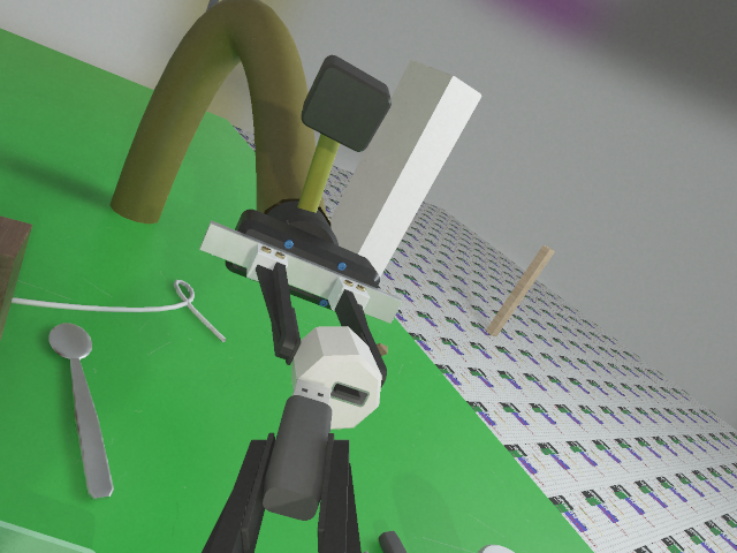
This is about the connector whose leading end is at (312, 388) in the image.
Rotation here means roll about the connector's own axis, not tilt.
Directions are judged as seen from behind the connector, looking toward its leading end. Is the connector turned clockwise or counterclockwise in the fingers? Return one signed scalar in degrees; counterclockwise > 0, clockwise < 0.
-19
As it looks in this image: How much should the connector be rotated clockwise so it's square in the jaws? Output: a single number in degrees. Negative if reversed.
-19
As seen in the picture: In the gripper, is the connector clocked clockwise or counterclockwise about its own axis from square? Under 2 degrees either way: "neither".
Clockwise
